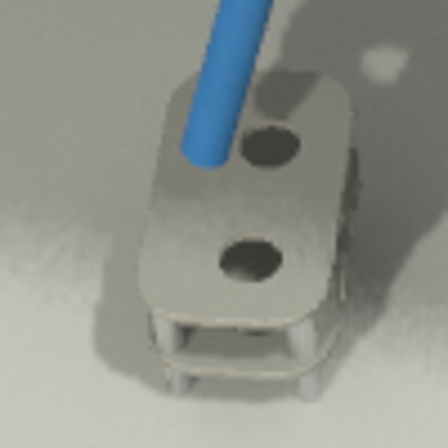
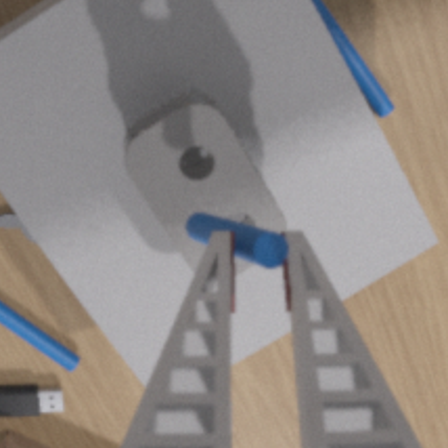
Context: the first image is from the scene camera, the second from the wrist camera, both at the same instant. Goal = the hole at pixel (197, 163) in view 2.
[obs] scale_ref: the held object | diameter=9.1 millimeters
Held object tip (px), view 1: (204, 150)
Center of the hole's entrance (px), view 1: (269, 143)
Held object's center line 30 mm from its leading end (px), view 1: (237, 33)
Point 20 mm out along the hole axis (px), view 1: (259, 75)
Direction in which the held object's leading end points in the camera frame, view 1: [-0.29, 0.60, 0.75]
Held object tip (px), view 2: (199, 226)
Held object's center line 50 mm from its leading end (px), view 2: (251, 243)
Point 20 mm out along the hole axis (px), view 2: (203, 182)
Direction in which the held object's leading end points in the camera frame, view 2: [-0.31, -0.07, 0.95]
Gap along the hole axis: 14.0 mm
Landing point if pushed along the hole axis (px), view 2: (195, 211)
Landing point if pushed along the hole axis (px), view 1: (212, 197)
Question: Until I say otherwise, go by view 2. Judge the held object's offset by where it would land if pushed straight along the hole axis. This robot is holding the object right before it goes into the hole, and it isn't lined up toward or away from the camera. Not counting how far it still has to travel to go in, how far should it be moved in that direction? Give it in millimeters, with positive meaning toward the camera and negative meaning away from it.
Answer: +15.3 mm
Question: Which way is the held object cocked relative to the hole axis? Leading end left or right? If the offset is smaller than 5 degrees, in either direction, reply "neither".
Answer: Left
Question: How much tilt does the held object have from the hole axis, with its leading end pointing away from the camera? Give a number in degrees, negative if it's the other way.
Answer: +12
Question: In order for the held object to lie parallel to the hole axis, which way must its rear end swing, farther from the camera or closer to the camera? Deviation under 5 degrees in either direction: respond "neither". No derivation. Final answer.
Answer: Farther
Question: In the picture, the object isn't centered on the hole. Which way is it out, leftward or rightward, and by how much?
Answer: Leftward, 5.2 mm
